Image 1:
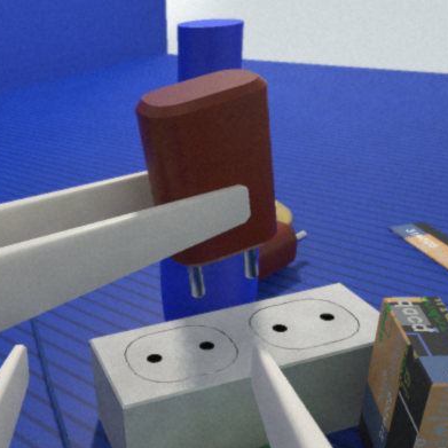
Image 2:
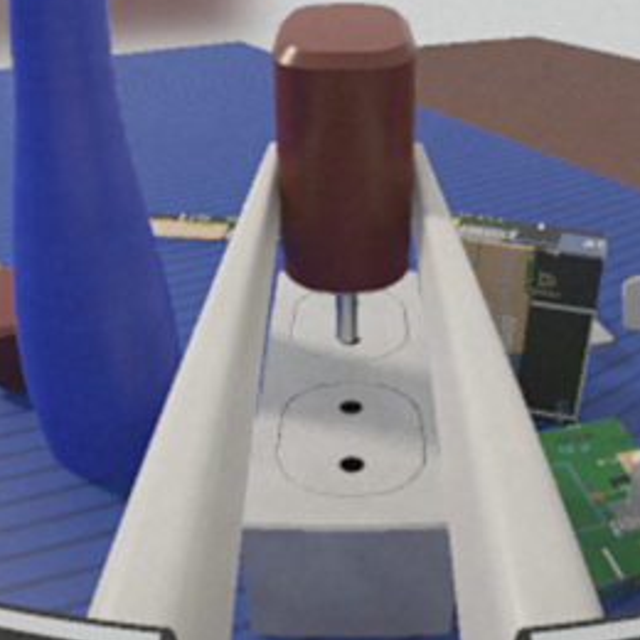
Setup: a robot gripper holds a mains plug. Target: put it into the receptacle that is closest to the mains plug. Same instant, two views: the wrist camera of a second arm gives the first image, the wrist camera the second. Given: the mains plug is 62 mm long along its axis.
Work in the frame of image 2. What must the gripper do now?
Swing the mains plug's upper end 8 deg farther from the camera, pivoting on its tip. Move the mains plug 1.0 mm right and 16.4 mm closer to the camera. Then guide it straight in.
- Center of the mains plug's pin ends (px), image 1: (225, 285)
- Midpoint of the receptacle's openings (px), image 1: (180, 352)
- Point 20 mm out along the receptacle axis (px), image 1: (179, 300)
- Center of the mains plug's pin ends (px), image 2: (346, 308)
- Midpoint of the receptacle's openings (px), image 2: (351, 434)
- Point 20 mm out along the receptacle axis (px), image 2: (351, 356)
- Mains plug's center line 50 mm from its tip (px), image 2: (344, 88)
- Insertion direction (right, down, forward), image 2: [0.00, 0.95, 0.30]
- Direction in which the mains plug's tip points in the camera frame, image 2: [0.01, 0.90, 0.43]
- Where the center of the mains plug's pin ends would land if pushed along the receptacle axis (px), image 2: (346, 388)
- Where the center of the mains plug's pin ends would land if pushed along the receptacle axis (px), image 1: (224, 340)
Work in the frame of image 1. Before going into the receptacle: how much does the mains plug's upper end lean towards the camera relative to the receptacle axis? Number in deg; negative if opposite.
3
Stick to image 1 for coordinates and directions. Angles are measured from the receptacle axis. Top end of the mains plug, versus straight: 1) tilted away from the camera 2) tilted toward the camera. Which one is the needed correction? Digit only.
1
